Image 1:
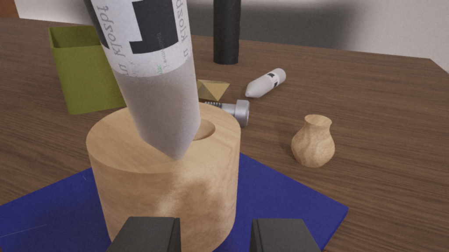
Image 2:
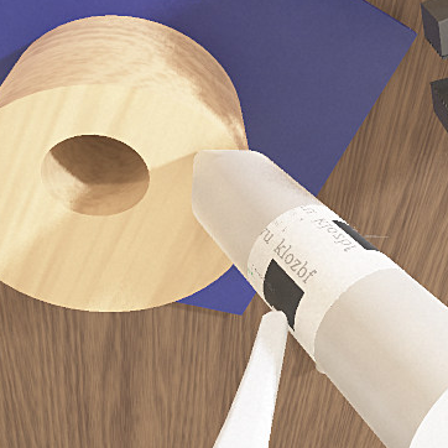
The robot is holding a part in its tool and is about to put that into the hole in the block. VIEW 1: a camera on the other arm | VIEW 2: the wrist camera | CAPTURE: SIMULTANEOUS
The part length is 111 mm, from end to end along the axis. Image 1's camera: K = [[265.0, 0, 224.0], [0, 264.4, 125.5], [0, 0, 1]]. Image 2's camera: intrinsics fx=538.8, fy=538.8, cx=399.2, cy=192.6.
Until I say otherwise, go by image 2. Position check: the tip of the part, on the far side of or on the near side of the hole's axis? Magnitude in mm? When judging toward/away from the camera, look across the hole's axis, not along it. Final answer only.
near side, 11 mm

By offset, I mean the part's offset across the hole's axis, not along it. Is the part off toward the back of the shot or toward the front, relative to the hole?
Toward the front

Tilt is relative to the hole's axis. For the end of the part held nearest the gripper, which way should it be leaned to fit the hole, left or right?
left

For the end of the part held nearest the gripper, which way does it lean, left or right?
right

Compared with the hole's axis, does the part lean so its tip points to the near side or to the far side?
far side
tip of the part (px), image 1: [177, 154]
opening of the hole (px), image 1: [191, 128]
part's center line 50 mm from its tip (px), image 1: [154, 66]
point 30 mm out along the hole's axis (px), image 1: [189, 77]
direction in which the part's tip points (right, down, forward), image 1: [0.02, 0.66, 0.75]
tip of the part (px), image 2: [204, 159]
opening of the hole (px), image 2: [97, 177]
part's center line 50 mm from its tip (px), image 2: [285, 241]
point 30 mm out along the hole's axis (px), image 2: [82, 239]
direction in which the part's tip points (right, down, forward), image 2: [-0.63, -0.44, 0.64]
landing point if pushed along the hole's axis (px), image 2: [203, 156]
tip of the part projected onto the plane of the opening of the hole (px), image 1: [177, 158]

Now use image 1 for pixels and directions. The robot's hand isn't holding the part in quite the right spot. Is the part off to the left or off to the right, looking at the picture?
It's off to the left.
